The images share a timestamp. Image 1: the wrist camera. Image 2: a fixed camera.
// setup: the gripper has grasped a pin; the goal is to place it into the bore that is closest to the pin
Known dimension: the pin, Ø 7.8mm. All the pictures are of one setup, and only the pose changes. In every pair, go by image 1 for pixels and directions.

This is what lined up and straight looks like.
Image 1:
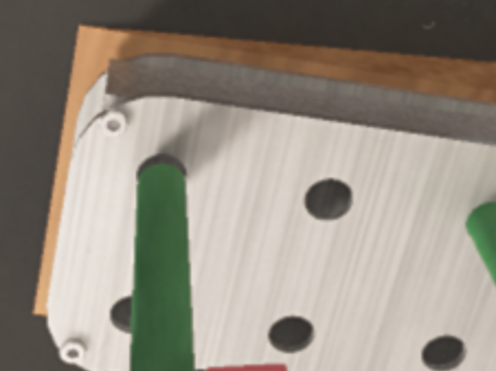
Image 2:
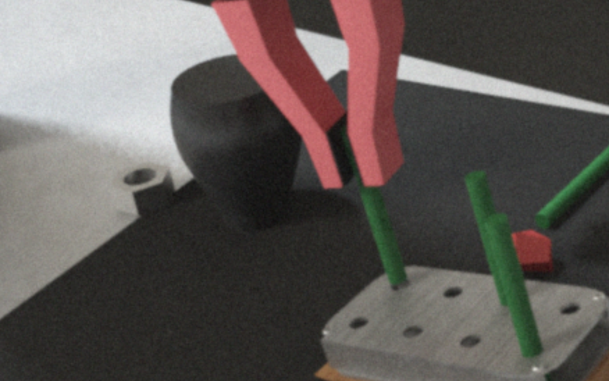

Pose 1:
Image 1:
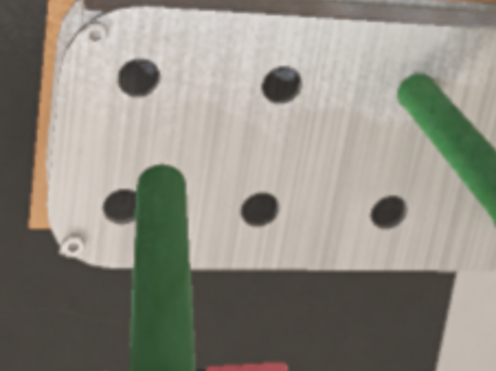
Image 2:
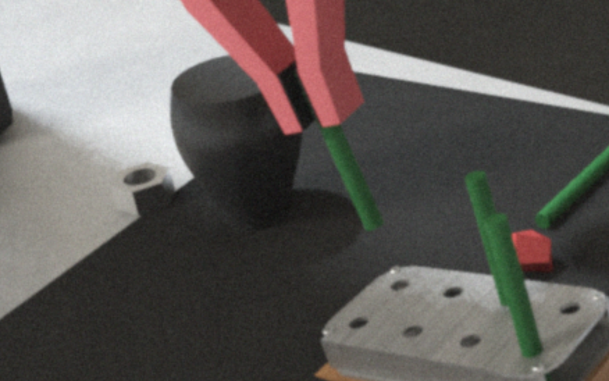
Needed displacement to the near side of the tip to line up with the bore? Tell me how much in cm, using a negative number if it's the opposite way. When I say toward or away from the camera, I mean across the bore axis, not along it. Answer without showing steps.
0.39

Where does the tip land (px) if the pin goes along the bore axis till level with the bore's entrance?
[140, 97]
